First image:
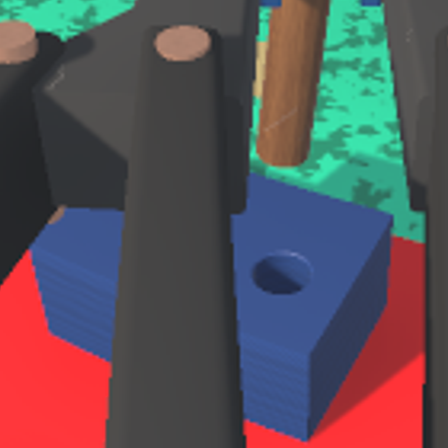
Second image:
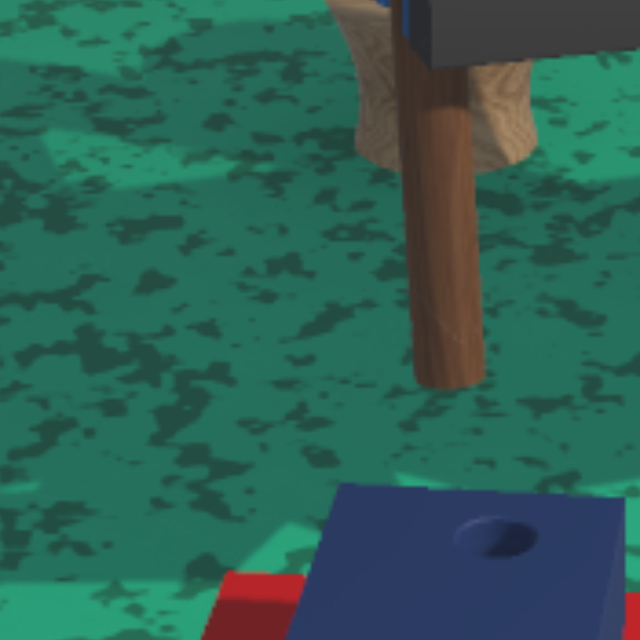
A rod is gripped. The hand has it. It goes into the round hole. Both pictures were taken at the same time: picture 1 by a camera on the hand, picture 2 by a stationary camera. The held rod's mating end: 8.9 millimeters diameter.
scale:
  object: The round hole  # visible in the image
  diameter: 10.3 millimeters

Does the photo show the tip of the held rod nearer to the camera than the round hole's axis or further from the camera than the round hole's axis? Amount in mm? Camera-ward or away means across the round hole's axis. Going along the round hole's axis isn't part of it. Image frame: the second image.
nearer, 1 mm

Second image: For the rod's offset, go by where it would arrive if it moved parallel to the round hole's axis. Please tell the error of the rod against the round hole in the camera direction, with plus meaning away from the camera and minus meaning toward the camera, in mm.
-1 mm

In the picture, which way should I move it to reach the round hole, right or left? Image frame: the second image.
right

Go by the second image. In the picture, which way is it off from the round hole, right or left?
left

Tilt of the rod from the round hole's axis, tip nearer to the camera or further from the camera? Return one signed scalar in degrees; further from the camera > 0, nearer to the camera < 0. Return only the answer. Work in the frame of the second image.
-6

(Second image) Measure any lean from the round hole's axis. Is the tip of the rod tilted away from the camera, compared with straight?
No

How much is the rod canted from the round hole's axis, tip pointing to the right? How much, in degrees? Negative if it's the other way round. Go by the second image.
+2

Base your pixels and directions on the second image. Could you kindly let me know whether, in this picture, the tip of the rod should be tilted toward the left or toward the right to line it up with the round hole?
The tip should be tilted toward the left.

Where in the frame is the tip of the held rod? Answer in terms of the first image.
[282, 151]

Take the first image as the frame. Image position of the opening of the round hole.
[282, 272]

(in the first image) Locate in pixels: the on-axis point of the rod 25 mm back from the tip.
[297, 27]

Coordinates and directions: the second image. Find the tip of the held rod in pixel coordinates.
[449, 375]

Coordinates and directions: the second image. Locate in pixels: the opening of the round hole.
[496, 537]

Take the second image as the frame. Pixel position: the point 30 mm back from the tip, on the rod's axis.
[435, 144]

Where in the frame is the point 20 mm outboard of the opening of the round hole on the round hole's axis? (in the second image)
[493, 399]

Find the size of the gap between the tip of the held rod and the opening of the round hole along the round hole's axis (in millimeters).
24 mm

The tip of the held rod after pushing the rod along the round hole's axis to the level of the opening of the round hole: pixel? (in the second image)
[454, 543]

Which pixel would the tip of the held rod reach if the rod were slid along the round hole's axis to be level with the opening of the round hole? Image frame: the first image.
[283, 250]
